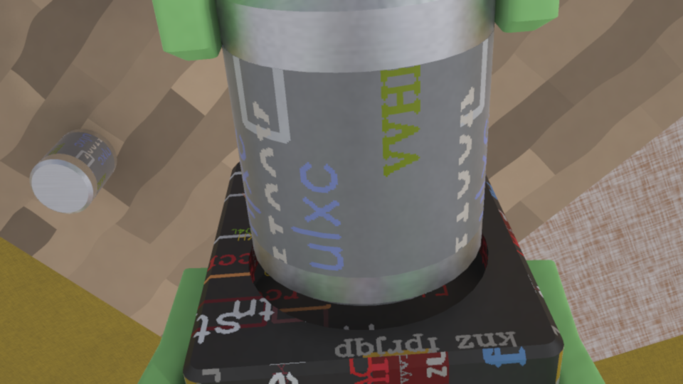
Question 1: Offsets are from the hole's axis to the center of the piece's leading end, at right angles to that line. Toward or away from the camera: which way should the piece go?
Away from the camera
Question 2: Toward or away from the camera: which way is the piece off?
Toward the camera
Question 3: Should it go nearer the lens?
No
